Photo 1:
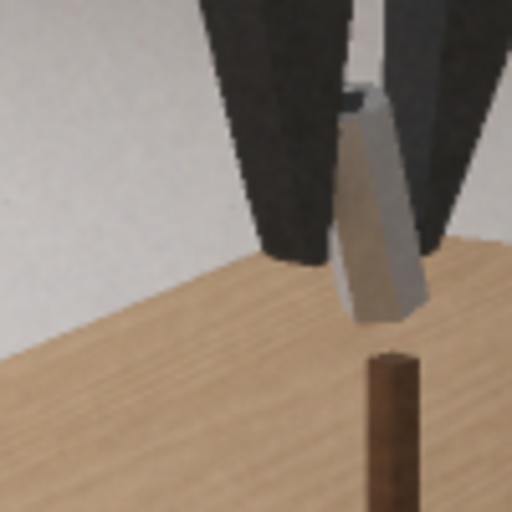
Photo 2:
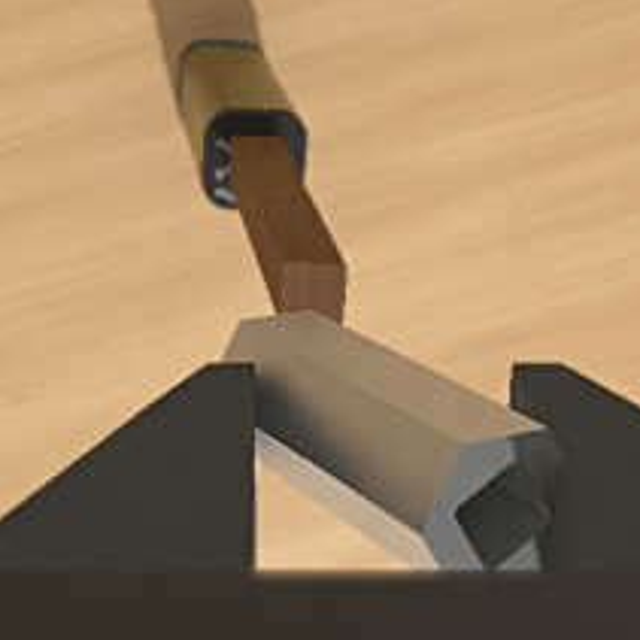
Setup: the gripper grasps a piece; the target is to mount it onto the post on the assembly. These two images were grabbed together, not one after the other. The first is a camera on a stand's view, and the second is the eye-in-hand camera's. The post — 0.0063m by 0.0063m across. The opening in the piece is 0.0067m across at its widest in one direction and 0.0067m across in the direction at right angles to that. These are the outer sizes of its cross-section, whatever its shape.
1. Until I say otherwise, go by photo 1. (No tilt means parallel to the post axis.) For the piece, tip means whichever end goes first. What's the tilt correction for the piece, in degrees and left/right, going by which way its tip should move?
10° left

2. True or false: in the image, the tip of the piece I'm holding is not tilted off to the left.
True

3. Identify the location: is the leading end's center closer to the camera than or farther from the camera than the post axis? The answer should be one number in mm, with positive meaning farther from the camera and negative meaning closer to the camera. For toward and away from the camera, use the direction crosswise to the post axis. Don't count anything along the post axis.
+7

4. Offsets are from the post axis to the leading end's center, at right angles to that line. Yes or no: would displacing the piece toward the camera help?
Yes

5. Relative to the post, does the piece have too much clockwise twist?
No.

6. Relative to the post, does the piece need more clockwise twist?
Yes.

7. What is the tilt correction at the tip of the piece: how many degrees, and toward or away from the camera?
18° toward the camera

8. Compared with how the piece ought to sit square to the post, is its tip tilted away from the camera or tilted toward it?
Away from the camera
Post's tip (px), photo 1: x=394, y=358
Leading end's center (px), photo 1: x=385, y=303
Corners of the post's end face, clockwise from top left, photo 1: x=365, y=358, x=393, y=351, x=422, y=358, x=394, y=365
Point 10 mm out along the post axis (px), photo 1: x=394, y=298
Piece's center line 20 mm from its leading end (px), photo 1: x=363, y=198
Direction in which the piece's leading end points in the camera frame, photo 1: [0.07, 0.81, 0.58]
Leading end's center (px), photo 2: x=275, y=379
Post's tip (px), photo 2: x=313, y=294
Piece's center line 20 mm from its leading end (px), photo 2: x=383, y=444
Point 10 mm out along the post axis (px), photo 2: x=328, y=329
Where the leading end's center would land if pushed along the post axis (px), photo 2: x=266, y=352
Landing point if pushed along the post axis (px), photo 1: x=385, y=346

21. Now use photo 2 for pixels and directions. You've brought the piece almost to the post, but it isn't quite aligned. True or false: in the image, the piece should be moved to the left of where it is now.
False
